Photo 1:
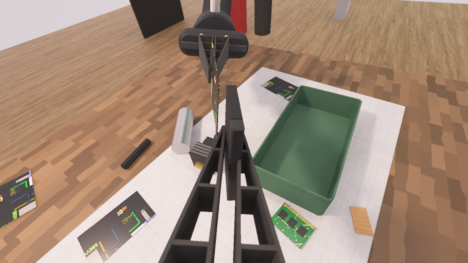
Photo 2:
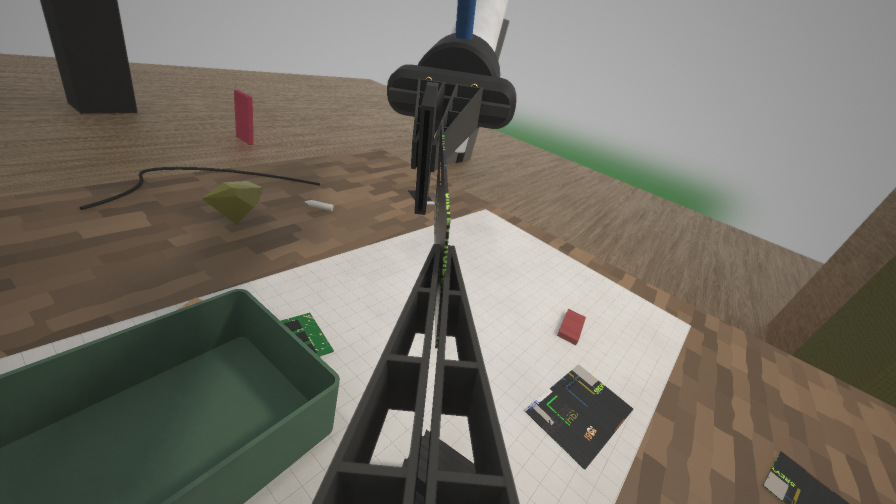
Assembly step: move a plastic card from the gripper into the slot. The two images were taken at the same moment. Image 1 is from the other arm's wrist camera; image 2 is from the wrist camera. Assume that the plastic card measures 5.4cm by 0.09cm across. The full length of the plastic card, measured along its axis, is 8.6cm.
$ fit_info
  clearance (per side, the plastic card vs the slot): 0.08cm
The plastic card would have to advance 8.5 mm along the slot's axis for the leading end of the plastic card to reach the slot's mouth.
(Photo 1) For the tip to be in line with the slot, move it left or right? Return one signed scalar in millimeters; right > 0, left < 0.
8.0

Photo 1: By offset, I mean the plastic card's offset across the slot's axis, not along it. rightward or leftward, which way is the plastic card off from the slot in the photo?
leftward

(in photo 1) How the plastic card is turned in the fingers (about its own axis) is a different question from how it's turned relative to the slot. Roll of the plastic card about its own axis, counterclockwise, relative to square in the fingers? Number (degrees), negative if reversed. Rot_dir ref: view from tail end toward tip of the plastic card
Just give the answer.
0

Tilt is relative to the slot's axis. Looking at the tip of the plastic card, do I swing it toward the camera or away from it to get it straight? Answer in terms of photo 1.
Toward

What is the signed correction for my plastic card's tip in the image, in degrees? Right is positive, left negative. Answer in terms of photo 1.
-3°

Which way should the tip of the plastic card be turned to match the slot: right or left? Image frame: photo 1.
Left

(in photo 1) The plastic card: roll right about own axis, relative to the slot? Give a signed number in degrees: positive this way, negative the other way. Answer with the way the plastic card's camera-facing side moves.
1

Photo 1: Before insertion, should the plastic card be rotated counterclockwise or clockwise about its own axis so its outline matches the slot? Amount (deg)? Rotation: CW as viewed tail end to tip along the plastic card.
Clockwise, 1°
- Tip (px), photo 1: (217, 116)
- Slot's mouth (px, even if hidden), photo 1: (229, 123)
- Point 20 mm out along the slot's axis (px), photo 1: (227, 108)
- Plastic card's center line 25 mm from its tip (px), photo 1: (215, 99)
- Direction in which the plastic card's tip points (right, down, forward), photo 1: [0.13, 0.66, -0.74]
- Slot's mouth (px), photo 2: (423, 165)
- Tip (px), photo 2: (438, 174)
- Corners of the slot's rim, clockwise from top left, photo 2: (424, 110), (430, 110), (422, 211), (417, 211)
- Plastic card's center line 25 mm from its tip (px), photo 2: (438, 199)
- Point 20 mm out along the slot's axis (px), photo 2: (420, 183)
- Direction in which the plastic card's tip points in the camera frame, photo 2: [-0.03, -0.61, 0.79]
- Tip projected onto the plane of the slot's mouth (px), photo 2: (438, 167)
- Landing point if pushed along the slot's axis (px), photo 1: (218, 123)

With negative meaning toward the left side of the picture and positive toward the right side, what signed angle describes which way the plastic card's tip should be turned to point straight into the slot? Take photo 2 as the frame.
+3°

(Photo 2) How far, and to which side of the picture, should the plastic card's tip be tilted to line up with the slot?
3° to the right
